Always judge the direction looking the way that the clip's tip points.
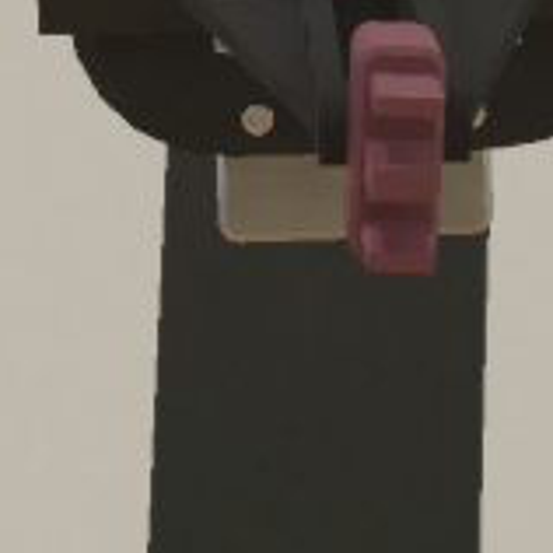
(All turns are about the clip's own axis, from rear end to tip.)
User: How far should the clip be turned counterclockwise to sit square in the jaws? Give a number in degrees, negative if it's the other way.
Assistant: -4
